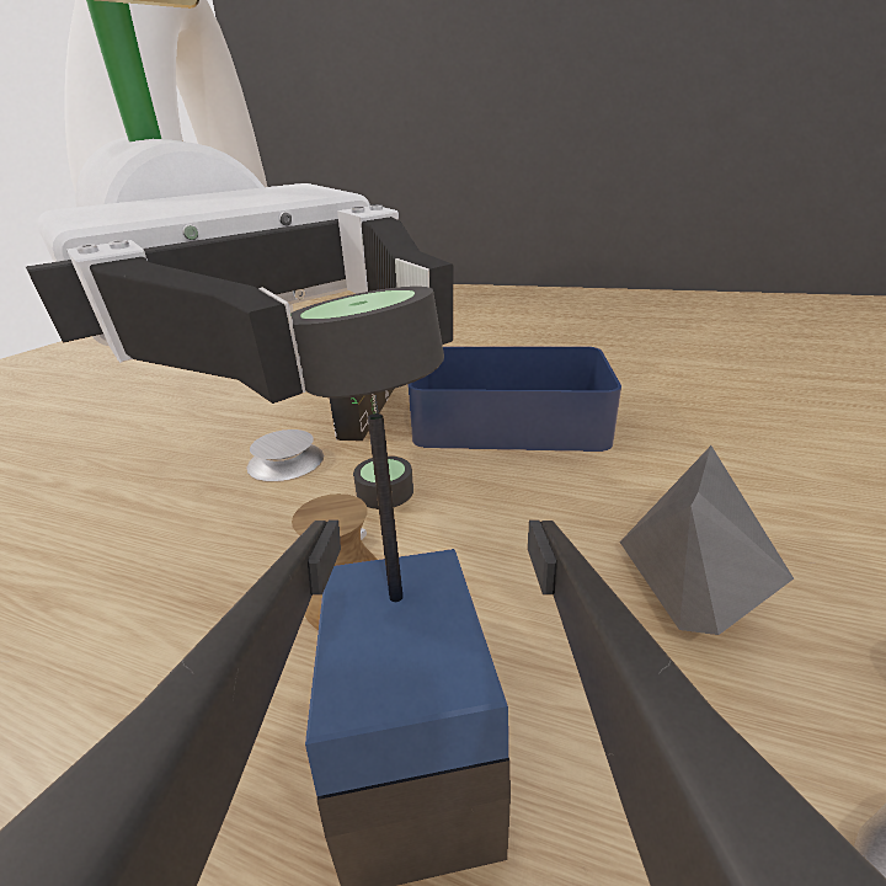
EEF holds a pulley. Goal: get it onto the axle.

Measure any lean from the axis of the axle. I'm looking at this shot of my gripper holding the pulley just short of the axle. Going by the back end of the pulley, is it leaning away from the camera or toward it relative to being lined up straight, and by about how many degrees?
Toward the camera, 5°

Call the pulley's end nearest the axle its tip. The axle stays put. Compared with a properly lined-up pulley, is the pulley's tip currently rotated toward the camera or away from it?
The tip is rotated 5° away from the camera.

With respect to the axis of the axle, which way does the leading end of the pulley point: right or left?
Right

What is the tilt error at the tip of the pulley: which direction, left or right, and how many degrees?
Right, 7°
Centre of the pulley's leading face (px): [374, 371]
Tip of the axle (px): [375, 415]
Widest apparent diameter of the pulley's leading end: 145 px
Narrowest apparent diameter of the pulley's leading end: 41 px
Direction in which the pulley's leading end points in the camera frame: [0.16, 0.88, 0.44]

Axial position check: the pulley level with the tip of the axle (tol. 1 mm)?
No
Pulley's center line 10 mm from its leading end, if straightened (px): [370, 334]
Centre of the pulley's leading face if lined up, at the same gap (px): [369, 369]
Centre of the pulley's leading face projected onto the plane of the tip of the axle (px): [379, 418]
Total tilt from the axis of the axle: 8°
